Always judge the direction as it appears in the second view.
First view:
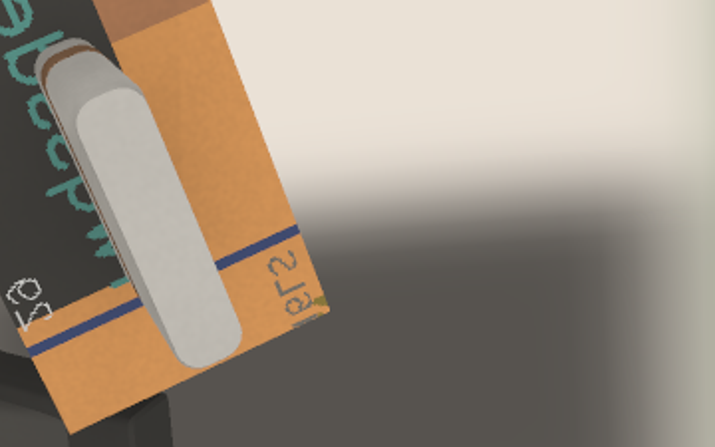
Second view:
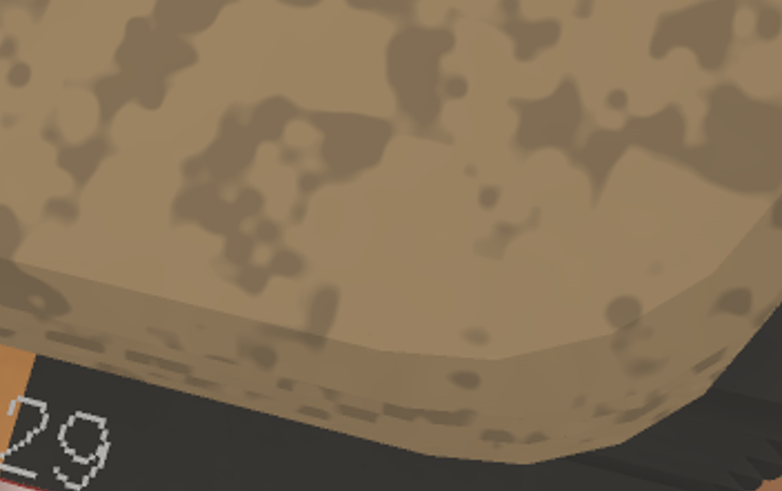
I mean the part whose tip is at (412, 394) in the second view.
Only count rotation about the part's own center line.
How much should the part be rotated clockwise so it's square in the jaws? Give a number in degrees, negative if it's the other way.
-16
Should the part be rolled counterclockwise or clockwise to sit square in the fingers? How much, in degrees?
16° counterclockwise
